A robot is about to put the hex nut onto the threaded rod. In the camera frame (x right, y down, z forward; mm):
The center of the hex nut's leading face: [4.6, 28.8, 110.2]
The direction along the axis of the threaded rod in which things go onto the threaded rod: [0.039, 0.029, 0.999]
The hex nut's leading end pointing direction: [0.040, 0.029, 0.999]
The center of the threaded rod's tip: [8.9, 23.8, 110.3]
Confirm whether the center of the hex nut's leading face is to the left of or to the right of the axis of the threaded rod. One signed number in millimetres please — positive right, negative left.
-4
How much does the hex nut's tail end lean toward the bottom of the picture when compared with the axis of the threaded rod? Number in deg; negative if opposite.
0
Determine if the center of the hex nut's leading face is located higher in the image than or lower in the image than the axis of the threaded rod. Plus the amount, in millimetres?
5 mm lower
